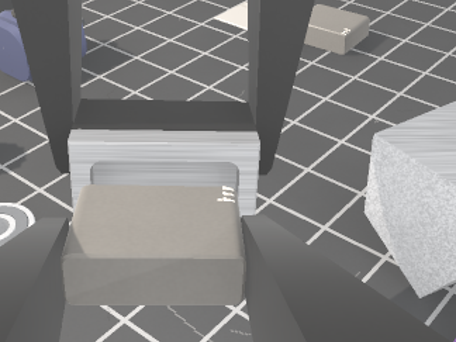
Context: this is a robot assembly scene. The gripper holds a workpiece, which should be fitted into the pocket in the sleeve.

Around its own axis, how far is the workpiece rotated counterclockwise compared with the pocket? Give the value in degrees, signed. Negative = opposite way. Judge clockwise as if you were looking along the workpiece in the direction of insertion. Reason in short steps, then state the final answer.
Across its leading end, its midline runs from (83,207) to (234,209)
Matched to the pocket, that would run from (83,207) to (234,209)
So it's rolled about 0°
So: 0

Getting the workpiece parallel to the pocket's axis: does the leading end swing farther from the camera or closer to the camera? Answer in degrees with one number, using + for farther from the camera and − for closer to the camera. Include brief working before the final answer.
If it were straight, the workpiece would be seen about 30° from end-on
It's seen about 31° from end-on
Its tail end leans 31 - 30 = 1° farther from the camera, so its leading end points closer to the camera
So: 1

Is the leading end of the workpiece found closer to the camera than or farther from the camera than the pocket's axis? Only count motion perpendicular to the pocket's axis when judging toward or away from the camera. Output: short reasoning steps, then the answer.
Leading end at (159,208), pocket at (165,186)
Gap along the axis ≈ 12.4 mm
Pushed straight in, it lands at (160,177)
Its miss has a component of 9.2 px closer to the camera
Scale that way ≈ 4.5 px/mm
Offset = 9.2 / 4.5 = 2.0 mm
So: closer
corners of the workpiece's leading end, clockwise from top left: (82,185), (235,187), (233,229), (85,228)
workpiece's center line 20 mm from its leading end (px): (155,273)
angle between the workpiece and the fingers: 8°
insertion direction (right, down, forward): [-0.10, -0.50, 0.86]
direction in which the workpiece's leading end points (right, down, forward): [-0.07, -0.51, 0.86]
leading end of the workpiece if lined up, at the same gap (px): (165,217)
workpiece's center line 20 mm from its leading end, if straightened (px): (158,271)
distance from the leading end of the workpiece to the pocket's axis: 2.3 mm
